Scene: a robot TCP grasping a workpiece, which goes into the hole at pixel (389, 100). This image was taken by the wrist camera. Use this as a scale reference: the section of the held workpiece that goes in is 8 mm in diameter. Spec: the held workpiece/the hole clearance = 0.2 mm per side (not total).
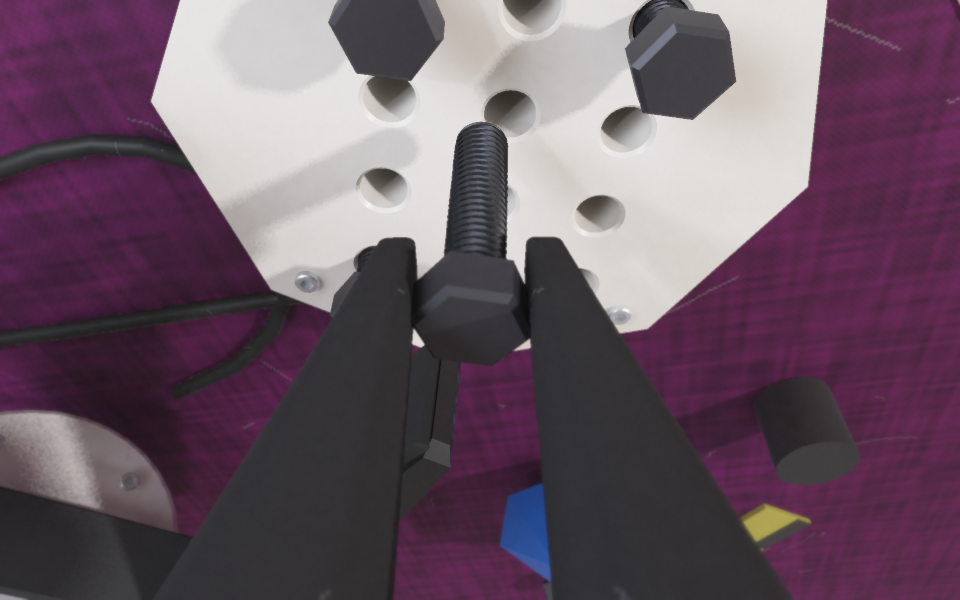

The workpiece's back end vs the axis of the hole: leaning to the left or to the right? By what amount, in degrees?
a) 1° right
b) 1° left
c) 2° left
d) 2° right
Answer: c
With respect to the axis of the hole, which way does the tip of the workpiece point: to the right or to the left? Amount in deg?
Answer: 2° right
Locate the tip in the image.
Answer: (481, 143)
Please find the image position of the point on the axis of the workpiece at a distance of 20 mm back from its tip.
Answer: (476, 231)
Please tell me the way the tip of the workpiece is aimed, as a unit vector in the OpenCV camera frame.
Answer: [0.03, -0.73, 0.69]
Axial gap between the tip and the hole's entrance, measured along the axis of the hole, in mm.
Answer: 10.1 mm
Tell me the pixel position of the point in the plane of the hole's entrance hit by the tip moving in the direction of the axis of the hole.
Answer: (481, 109)
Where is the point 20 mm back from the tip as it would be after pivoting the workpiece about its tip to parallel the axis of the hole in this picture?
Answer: (482, 227)
